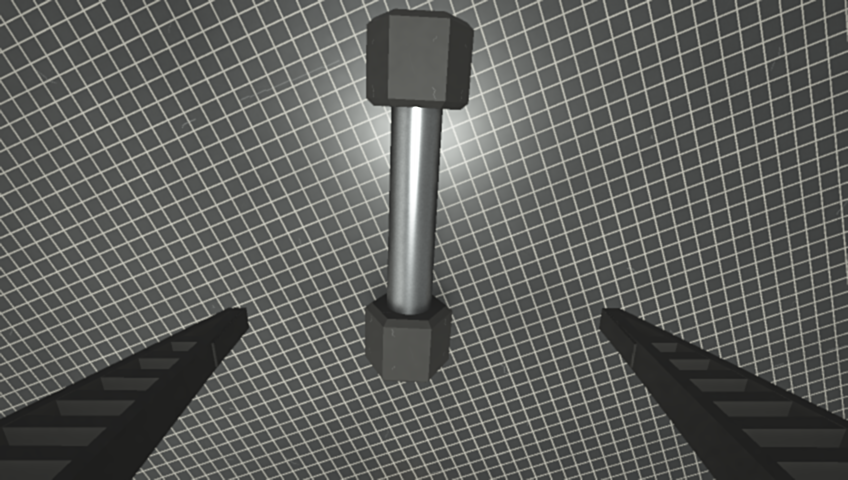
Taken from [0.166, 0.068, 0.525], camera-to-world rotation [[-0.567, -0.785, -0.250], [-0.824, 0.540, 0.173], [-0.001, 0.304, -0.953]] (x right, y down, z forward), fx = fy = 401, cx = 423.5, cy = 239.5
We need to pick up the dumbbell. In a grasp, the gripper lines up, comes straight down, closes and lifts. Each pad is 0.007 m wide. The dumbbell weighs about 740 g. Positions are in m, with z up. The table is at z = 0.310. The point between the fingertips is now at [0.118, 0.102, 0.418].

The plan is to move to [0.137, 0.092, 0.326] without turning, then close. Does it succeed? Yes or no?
Yes

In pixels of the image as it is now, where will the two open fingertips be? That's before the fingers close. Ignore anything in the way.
[312, 189] and [521, 190]

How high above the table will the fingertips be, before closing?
0.016 m

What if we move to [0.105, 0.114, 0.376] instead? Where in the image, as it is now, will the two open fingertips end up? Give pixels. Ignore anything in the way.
[289, 305] and [543, 306]

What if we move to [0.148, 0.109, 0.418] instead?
[155, 251] and [527, 251]

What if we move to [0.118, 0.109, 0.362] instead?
[288, 263] and [530, 264]

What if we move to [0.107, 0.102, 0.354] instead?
[322, 266] and [552, 267]

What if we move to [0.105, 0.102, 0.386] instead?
[306, 301] and [580, 301]
